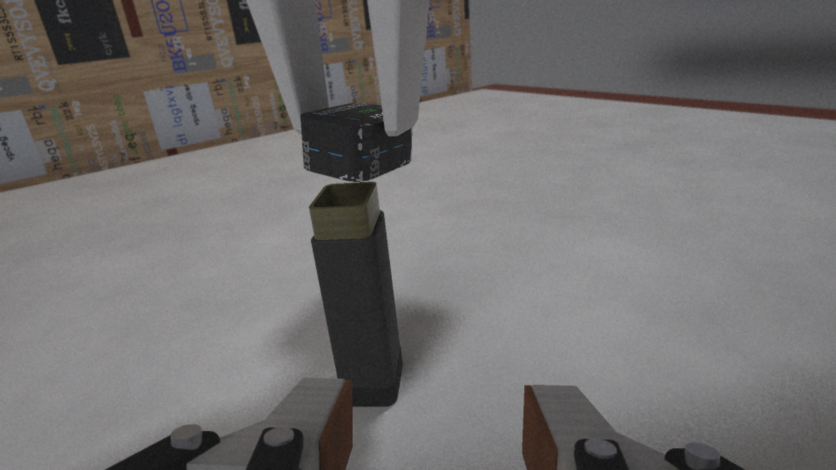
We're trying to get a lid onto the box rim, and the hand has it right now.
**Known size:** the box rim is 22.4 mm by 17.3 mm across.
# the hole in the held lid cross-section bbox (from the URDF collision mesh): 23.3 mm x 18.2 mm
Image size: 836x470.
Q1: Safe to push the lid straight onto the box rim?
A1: No. Tilt the lid's top 7° left, pivoting on its leading end. Turn it 27° counterclockwise, as seen from its top. Move the lid 5.6 mm left and 3.5 mm to the far side. Then slide it straight on.

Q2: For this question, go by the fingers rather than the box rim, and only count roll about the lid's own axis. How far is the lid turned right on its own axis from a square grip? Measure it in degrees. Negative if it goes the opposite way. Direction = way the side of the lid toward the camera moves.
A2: -8

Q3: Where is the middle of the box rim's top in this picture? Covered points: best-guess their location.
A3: (344, 194)

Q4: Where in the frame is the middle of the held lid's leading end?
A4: (359, 164)

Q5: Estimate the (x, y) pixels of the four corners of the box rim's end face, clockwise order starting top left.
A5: (326, 184), (377, 181), (365, 206), (306, 209)

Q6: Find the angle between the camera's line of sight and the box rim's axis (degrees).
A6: 71

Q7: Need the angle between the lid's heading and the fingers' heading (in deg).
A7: 7

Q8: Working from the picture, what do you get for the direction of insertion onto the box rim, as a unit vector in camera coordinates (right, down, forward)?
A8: [0.09, 0.91, 0.41]

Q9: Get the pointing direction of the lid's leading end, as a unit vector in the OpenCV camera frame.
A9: [-0.03, 0.91, 0.42]

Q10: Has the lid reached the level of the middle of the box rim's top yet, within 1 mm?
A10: no

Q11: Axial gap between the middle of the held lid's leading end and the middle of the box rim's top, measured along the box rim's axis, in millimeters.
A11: 9.8 mm

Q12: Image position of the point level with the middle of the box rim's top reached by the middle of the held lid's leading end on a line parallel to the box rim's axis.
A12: (363, 195)
